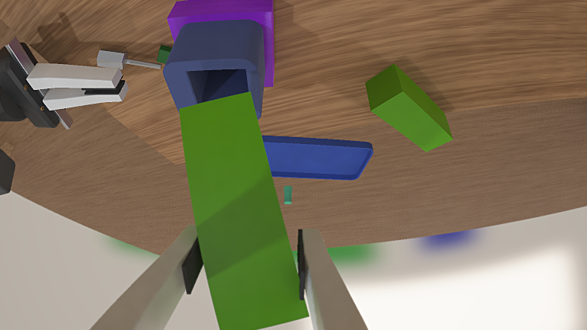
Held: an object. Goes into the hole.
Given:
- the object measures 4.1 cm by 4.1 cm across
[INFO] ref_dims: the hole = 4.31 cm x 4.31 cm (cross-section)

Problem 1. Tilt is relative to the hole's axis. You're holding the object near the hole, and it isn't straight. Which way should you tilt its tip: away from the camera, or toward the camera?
away
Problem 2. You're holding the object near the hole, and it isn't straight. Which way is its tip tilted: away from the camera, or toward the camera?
toward
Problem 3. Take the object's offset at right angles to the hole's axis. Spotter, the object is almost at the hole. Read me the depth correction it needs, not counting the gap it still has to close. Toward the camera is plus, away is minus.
-24.5 mm
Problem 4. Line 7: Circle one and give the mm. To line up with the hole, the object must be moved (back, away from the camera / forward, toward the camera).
Back, away from the camera, 24.5 mm
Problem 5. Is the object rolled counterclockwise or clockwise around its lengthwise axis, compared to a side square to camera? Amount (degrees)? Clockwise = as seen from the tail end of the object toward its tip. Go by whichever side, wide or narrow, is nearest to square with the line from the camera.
4° counterclockwise
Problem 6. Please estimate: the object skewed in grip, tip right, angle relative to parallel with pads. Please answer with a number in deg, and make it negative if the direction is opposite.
-16
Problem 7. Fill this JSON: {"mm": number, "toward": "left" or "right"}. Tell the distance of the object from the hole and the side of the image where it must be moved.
{"mm": 3.6, "toward": "left"}
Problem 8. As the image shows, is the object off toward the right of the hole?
Yes
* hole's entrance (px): (220, 91)
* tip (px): (220, 118)
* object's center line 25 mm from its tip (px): (227, 154)
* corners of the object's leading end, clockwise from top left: (178, 108), (250, 91), (255, 126), (196, 140)
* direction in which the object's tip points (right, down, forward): [-0.26, -0.93, 0.28]
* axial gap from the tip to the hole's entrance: 44.4 mm
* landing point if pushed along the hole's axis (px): (229, 69)
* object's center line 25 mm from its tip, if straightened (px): (214, 152)
